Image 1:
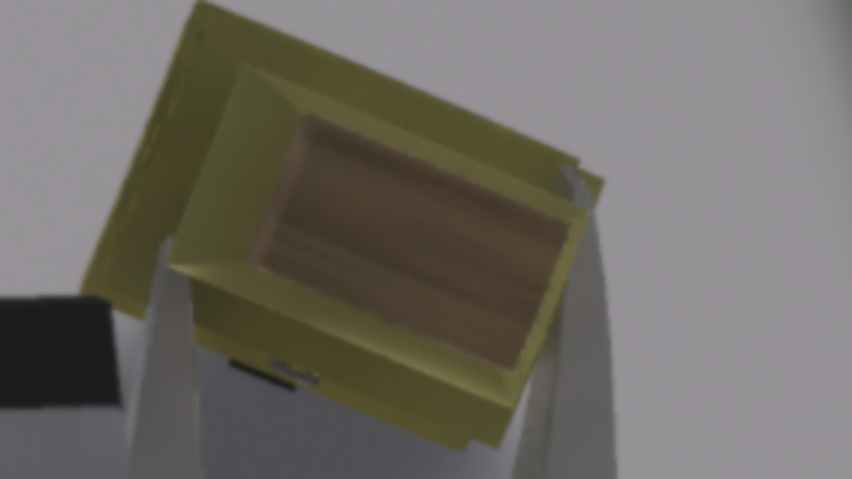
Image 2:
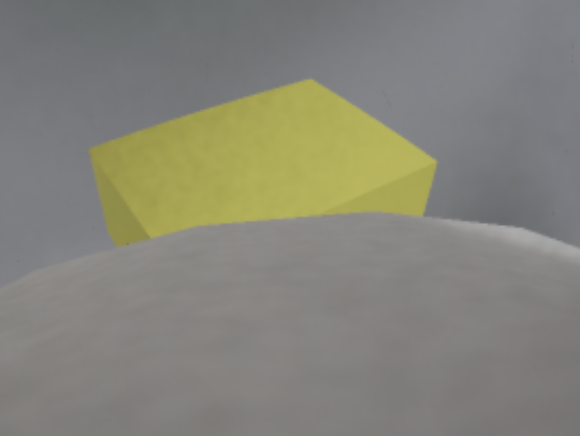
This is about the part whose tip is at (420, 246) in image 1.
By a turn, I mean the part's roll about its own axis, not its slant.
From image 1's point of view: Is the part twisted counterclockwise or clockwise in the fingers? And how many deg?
31.0° clockwise
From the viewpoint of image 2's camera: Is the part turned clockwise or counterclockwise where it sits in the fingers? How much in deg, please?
31.0° counterclockwise
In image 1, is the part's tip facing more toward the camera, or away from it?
toward
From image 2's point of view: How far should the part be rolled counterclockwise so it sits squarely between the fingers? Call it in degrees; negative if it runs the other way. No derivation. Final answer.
-31.0
